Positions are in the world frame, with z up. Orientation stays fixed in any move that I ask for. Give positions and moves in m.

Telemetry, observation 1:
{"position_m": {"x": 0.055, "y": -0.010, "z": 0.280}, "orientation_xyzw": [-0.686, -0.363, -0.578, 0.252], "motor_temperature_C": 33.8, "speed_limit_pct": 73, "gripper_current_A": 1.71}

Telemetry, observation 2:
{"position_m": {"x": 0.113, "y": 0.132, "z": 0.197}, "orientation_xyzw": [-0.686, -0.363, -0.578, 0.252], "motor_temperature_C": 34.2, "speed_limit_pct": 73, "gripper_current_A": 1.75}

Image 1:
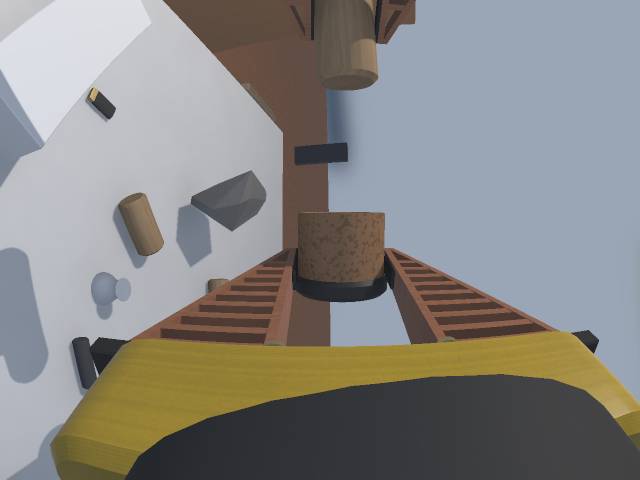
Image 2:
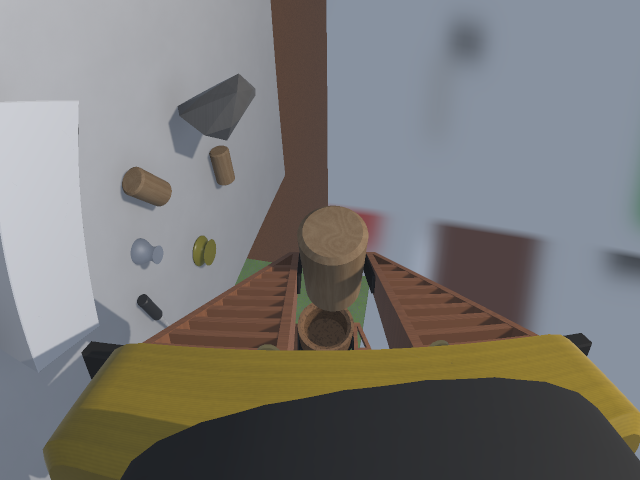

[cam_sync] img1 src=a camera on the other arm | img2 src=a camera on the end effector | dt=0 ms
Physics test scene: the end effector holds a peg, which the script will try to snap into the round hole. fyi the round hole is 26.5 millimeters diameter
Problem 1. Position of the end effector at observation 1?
{"x": 0.055, "y": -0.010, "z": 0.280}
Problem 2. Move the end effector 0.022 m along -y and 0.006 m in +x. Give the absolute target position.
{"x": 0.119, "y": 0.110, "z": 0.197}
